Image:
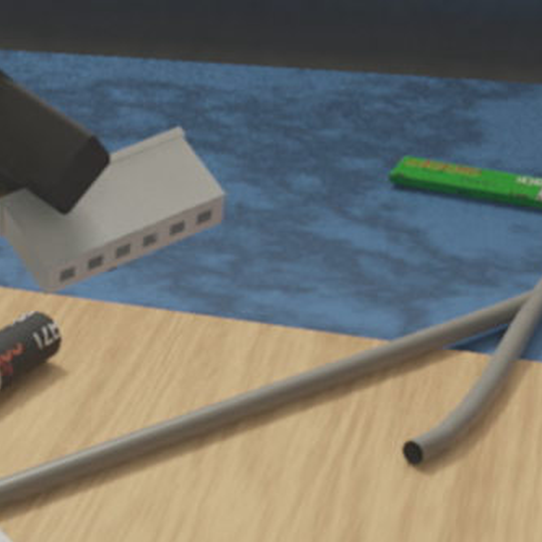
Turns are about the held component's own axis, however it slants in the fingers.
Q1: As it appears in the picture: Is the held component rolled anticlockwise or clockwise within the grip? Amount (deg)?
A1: clockwise, 25°
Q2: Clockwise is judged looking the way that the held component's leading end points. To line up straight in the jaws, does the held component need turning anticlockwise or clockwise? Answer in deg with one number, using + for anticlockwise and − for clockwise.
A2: -25
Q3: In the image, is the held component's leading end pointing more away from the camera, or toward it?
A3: toward
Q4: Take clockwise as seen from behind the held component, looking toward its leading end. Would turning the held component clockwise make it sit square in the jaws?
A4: yes
